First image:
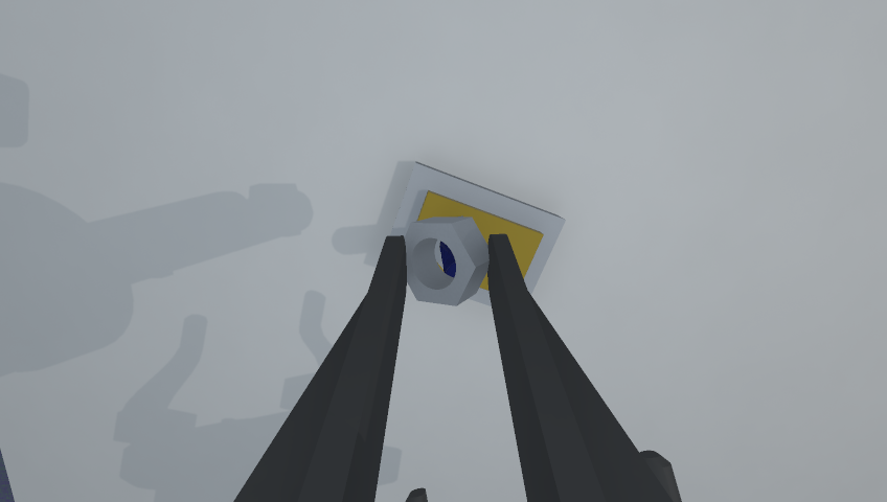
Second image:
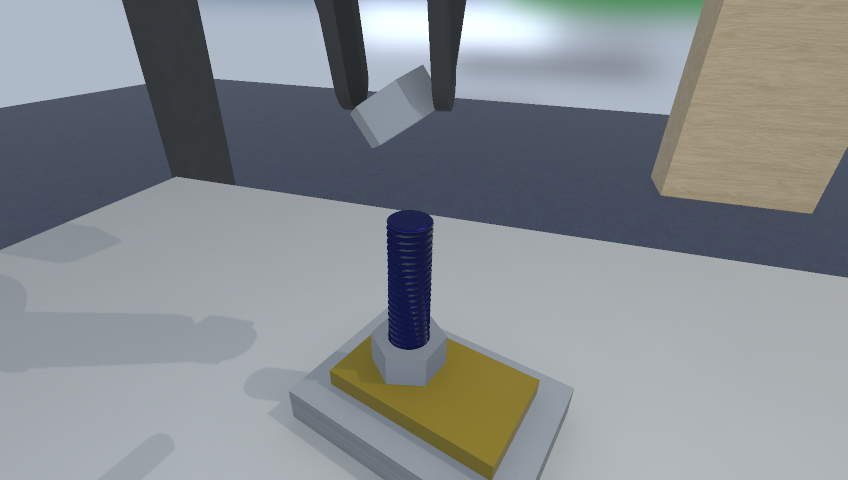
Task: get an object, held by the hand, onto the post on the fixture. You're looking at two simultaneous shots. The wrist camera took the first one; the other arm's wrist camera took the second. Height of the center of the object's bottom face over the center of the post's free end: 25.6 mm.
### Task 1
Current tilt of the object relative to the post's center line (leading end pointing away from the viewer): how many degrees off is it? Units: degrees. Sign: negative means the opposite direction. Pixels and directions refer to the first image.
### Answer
12

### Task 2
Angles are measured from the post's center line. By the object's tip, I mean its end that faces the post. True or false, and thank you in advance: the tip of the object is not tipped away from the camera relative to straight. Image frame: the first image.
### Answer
False

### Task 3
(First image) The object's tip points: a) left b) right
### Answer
b

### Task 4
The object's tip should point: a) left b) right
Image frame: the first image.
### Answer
a

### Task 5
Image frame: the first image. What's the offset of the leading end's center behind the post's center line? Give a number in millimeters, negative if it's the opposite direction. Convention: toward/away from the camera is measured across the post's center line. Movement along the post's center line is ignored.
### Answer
-18.6

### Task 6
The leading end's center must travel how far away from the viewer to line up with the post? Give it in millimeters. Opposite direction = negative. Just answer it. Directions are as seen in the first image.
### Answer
18.6
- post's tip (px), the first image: (463, 278)
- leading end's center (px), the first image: (455, 254)
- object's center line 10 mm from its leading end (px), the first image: (439, 261)
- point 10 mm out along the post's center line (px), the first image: (466, 286)
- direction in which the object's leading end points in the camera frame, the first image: [0.52, -0.21, 0.83]
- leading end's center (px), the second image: (407, 126)
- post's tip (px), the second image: (410, 219)
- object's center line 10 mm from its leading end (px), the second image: (391, 99)
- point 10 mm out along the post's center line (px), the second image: (410, 190)
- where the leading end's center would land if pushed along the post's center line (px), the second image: (406, 196)
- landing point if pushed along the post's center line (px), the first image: (450, 236)

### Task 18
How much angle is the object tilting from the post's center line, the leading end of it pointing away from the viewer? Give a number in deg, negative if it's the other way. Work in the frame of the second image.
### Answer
-11

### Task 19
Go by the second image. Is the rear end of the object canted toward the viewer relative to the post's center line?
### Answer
no
